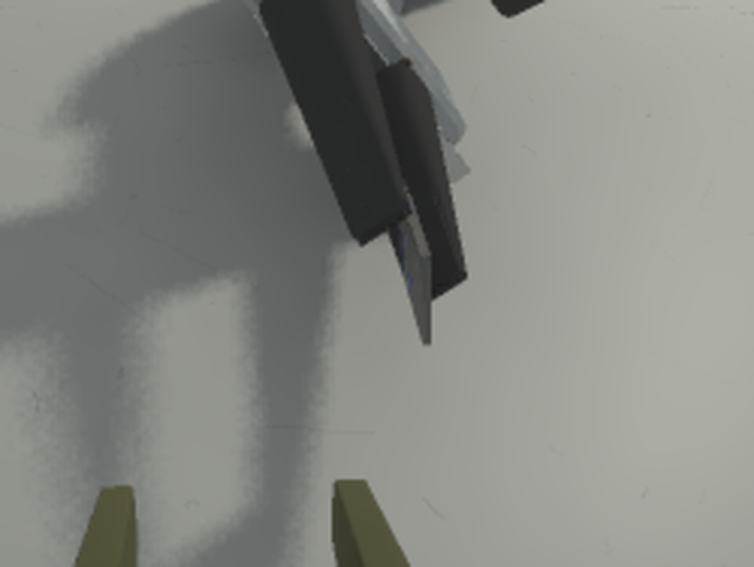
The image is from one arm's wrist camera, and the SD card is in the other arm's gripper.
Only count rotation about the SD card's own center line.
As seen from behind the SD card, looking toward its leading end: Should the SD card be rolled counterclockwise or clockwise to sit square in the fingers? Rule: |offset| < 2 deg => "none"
clockwise
